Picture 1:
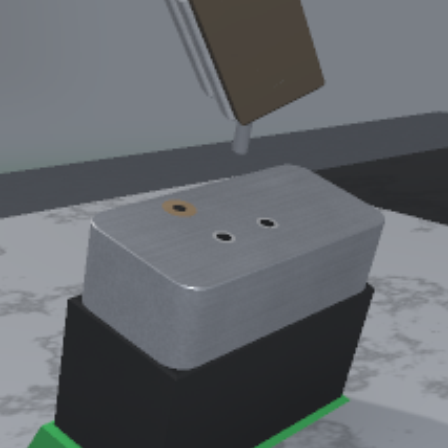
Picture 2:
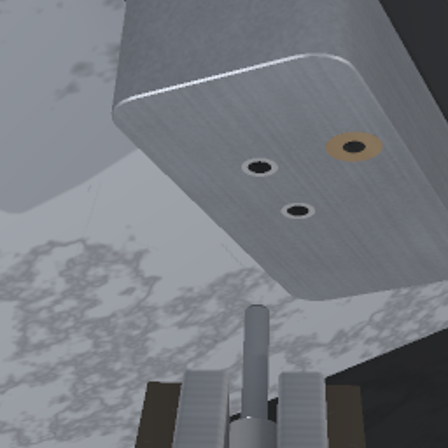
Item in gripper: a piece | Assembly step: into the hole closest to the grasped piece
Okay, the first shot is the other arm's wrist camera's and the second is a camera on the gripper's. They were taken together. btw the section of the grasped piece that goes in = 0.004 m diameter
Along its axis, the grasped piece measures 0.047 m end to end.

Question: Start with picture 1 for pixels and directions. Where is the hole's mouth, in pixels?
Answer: [224, 237]
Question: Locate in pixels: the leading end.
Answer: [238, 152]
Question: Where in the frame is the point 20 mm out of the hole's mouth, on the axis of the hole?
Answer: [237, 172]
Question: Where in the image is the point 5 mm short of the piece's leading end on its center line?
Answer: [242, 135]
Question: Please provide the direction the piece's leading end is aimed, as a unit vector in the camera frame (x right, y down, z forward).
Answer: [-0.26, 0.81, 0.52]
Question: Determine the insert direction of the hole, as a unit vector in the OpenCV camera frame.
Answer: [-0.26, 0.82, 0.51]
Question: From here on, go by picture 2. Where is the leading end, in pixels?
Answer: [257, 307]
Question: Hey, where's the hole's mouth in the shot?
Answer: [259, 167]
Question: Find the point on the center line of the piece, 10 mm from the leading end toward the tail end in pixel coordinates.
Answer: [255, 371]
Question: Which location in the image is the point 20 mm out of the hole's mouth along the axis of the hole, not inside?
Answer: [257, 274]
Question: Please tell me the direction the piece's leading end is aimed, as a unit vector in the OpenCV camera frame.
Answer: [0.02, -0.75, 0.66]
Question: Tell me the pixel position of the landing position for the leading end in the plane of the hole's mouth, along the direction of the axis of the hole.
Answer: [259, 165]
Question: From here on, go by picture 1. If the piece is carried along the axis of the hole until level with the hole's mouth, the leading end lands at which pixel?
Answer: [221, 237]
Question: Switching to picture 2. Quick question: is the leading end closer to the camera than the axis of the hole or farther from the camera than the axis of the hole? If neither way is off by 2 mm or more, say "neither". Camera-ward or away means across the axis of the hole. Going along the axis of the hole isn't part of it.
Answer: neither
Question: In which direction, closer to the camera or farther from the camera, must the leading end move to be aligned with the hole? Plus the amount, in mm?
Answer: 0.7 mm farther
